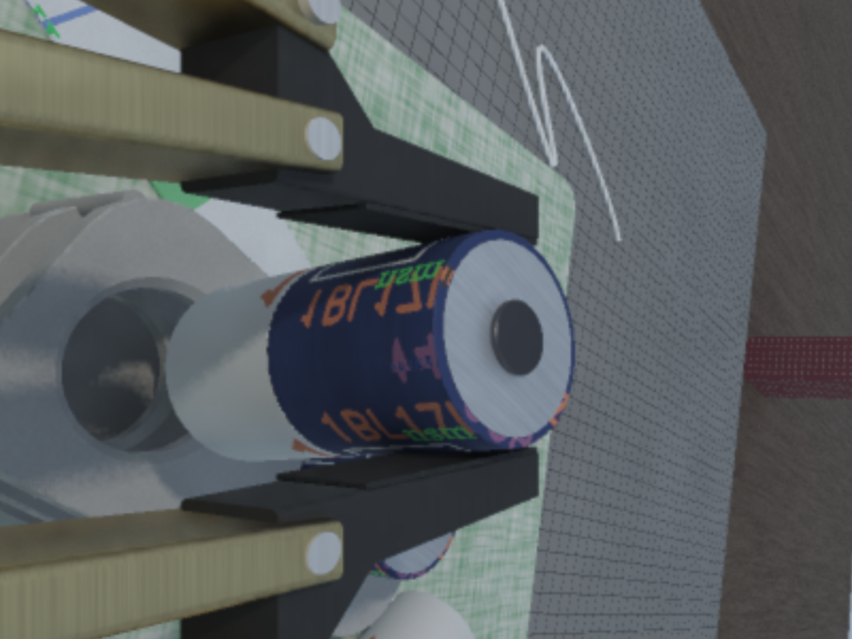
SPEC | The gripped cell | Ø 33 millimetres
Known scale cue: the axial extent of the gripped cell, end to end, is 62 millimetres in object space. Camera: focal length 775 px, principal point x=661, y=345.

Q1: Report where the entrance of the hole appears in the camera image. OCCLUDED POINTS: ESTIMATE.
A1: x=160, y=370
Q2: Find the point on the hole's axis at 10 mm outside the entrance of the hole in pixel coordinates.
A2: x=192, y=370
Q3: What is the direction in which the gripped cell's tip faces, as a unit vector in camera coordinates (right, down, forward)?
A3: [-0.88, 0.10, 0.46]
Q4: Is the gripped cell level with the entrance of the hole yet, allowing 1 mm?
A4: No
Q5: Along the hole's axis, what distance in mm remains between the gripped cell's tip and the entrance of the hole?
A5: 27.3 mm
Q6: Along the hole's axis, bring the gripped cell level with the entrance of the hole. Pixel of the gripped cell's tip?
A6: x=161, y=370
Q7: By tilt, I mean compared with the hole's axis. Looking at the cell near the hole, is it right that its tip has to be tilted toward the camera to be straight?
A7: Yes
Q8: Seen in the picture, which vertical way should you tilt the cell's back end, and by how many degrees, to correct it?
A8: Down, 5.5°
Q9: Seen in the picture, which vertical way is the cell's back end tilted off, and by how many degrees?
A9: Up, 5.5°
